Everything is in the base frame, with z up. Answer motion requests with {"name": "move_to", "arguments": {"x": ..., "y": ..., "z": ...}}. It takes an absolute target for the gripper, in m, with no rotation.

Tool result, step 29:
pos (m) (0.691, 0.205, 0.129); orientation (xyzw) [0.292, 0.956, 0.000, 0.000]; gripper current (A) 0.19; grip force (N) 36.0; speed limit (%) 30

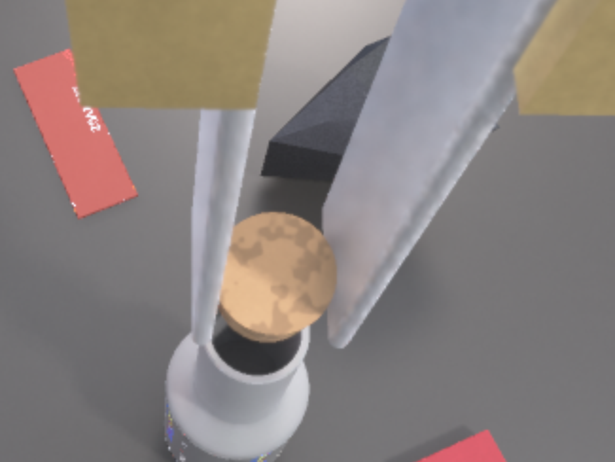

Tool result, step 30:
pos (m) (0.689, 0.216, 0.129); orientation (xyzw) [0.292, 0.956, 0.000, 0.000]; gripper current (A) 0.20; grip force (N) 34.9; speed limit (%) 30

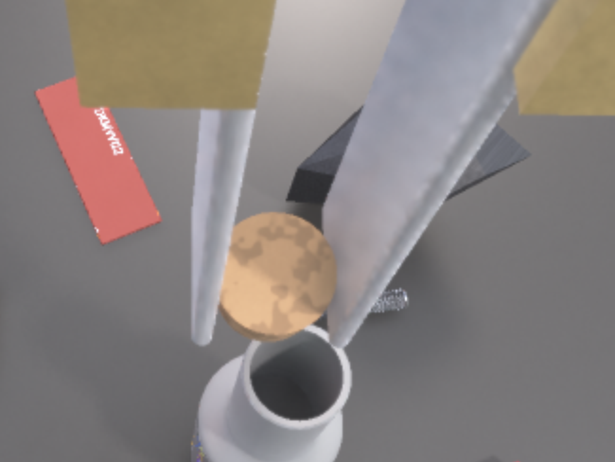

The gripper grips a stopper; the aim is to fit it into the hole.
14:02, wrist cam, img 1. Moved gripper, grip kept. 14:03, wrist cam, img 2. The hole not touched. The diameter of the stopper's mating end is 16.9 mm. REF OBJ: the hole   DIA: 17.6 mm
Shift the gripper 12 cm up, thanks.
{"name": "move_to", "arguments": {"x": 0.689, "y": 0.216, "z": 0.249}}
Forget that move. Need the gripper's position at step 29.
(0.691, 0.205, 0.129)
